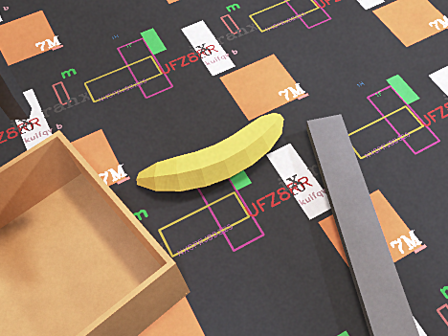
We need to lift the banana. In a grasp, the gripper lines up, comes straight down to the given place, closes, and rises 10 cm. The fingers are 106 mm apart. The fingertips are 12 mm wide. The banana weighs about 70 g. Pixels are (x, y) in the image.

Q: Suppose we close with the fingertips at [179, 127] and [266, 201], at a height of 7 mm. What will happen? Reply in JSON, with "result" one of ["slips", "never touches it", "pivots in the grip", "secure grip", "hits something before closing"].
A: {"result": "secure grip"}
